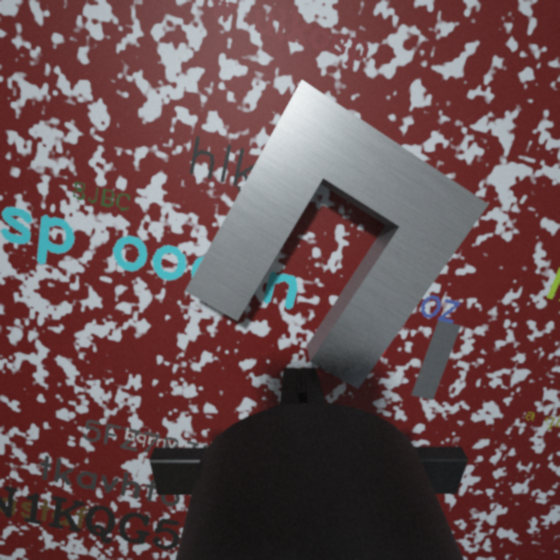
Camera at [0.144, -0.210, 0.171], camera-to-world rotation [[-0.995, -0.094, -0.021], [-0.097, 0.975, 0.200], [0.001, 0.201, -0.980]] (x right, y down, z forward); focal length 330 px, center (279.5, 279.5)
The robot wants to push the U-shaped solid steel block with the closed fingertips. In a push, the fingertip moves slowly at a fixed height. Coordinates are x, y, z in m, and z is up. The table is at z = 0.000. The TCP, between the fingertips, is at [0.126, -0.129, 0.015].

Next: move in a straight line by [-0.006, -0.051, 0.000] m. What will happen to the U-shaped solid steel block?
It slides along with almost no turn.

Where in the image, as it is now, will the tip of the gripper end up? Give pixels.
[323, 281]

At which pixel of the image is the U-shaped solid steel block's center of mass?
[336, 235]

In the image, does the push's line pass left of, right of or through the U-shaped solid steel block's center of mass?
Through it
